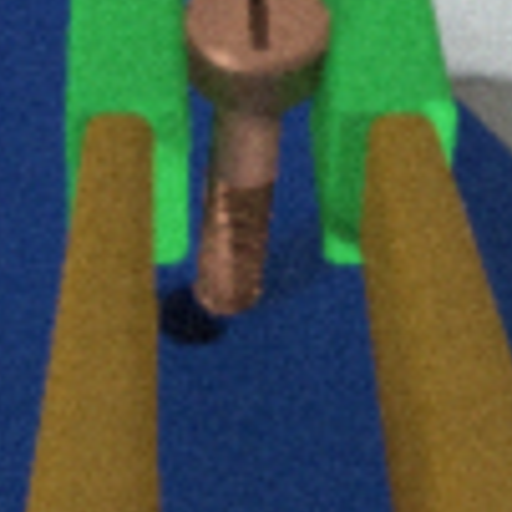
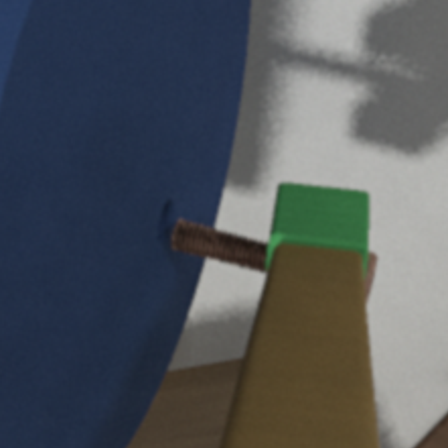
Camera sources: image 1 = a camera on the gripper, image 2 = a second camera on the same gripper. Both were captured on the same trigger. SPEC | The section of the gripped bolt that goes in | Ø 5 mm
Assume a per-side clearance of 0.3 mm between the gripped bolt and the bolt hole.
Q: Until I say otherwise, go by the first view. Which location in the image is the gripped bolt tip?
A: (227, 289)

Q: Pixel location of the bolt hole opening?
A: (196, 309)

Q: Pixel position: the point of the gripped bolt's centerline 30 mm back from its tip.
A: (258, 17)

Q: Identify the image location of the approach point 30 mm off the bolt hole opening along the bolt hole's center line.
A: (205, 40)

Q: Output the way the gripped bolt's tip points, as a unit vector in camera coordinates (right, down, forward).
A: [-0.03, 0.70, 0.71]

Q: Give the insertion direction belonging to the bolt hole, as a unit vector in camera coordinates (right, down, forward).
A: [0.00, 0.71, 0.71]

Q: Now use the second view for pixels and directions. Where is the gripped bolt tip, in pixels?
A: (176, 234)

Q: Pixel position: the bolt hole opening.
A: (165, 222)

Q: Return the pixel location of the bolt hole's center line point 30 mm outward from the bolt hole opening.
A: (360, 266)

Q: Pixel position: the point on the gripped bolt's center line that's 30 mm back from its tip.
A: (368, 284)

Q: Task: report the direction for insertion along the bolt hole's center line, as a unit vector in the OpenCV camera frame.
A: [-0.97, -0.20, 0.11]

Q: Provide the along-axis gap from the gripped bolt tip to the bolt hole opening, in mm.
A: 1.4 mm

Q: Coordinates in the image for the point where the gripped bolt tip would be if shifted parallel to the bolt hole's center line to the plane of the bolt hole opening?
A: (167, 232)

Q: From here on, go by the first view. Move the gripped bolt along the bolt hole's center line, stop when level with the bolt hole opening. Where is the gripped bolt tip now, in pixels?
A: (227, 300)

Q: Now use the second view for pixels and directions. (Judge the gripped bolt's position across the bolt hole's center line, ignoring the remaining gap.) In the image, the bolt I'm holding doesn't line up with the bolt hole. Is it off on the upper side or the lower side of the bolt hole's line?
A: lower

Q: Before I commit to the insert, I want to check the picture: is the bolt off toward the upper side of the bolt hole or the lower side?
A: It's off toward the lower side in the picture.

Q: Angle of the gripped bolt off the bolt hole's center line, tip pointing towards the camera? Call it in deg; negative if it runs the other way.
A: 0.9

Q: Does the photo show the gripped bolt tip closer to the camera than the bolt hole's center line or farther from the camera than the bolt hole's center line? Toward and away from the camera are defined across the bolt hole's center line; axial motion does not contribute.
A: Farther

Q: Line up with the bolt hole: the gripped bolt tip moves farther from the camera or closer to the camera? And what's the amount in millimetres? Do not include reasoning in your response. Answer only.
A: Closer, 2.1 mm

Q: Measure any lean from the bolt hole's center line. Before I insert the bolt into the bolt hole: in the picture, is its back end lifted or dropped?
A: Dropped

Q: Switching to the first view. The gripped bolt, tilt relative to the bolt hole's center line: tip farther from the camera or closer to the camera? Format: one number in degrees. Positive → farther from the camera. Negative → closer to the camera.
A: 0.1
